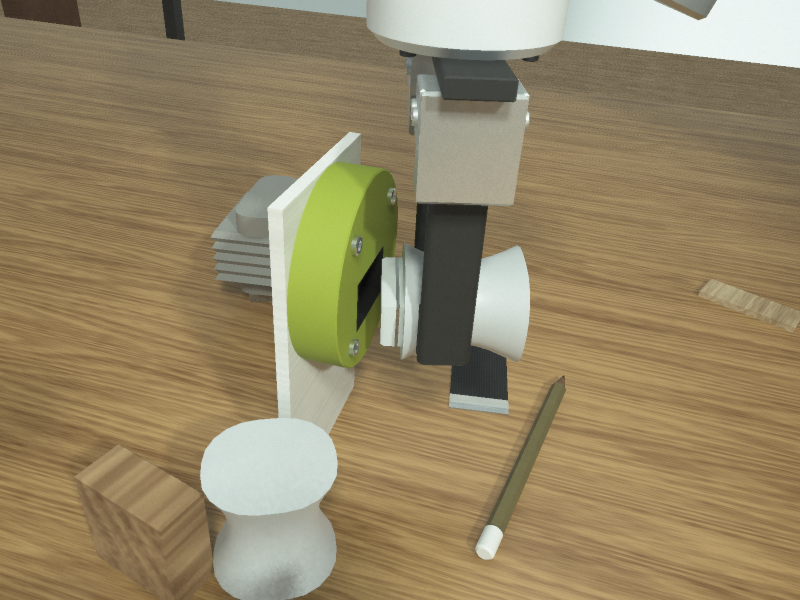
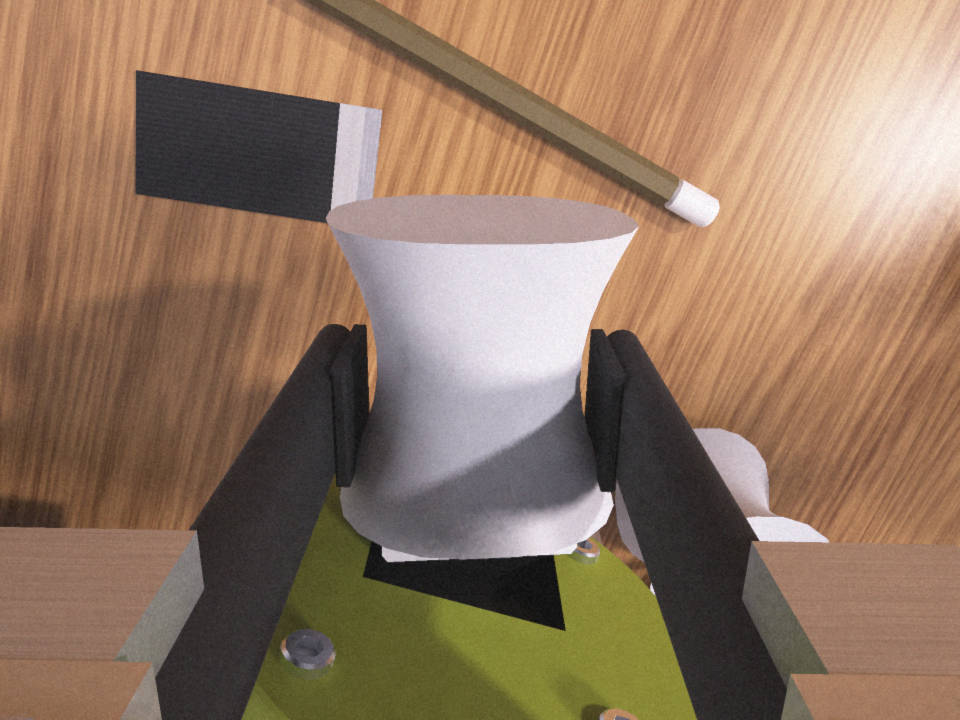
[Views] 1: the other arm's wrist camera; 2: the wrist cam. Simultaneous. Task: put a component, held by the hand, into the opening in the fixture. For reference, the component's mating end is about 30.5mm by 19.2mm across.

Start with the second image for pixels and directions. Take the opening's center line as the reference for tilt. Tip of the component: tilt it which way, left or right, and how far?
16° to the left
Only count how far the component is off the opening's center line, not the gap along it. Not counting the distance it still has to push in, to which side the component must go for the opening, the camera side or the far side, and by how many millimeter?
To the camera side, 4.7 mm.
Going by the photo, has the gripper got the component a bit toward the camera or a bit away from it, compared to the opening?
A bit away from the camera, 4.7 mm.
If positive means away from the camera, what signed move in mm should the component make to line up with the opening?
-4.7 mm
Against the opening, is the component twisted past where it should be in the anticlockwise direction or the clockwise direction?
anticlockwise
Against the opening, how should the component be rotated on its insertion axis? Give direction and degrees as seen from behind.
Clockwise 6°
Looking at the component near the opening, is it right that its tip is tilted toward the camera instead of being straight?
No
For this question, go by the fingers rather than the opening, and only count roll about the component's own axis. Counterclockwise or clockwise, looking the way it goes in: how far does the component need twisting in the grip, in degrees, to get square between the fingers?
clockwise, 6 degrees
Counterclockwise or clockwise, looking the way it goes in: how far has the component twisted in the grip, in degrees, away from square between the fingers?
counterclockwise, 6 degrees
